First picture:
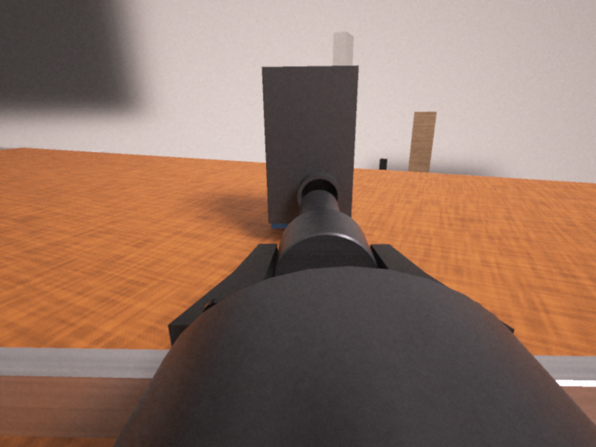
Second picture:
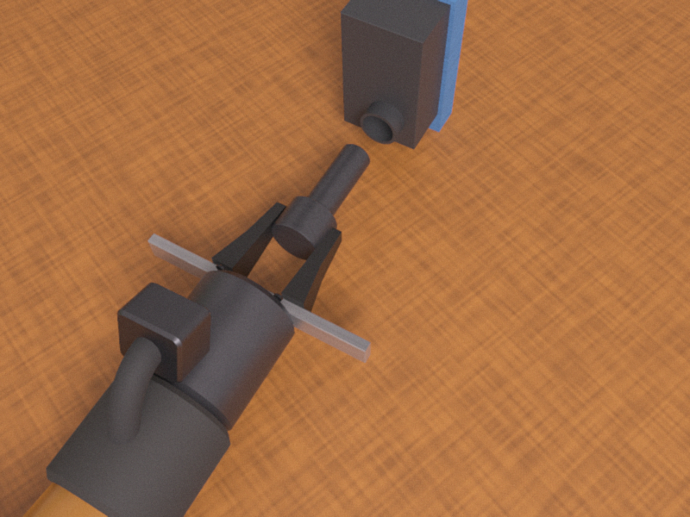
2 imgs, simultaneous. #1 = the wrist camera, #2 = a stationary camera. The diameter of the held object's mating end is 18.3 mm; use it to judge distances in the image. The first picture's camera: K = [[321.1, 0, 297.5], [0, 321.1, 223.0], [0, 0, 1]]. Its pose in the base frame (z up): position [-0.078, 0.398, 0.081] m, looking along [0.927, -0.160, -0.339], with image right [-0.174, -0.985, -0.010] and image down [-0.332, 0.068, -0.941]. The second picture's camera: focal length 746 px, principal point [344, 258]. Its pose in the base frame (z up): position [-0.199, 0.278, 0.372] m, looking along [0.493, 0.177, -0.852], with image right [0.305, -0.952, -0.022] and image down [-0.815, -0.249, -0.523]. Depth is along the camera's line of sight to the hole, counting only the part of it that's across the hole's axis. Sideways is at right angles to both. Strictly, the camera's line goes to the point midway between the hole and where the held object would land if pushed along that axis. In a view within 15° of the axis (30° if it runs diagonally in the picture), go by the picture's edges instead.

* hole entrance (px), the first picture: [319, 197]
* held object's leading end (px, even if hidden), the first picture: [318, 208]
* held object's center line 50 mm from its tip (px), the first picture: [323, 252]
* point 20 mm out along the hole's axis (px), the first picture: [320, 207]
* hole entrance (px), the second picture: [377, 129]
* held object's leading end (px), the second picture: [357, 154]
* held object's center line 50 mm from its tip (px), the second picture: [312, 216]
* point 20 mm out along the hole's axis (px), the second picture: [361, 152]
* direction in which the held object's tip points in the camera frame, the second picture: [0.49, -0.75, 0.45]
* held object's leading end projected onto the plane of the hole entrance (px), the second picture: [376, 127]
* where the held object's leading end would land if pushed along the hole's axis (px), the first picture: [317, 195]

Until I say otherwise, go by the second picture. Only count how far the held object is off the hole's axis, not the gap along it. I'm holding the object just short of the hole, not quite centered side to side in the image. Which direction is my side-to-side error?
Leftward.

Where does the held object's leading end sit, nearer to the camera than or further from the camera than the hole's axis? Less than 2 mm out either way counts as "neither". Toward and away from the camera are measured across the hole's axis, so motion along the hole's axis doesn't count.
neither

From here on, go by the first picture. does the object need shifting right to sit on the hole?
yes
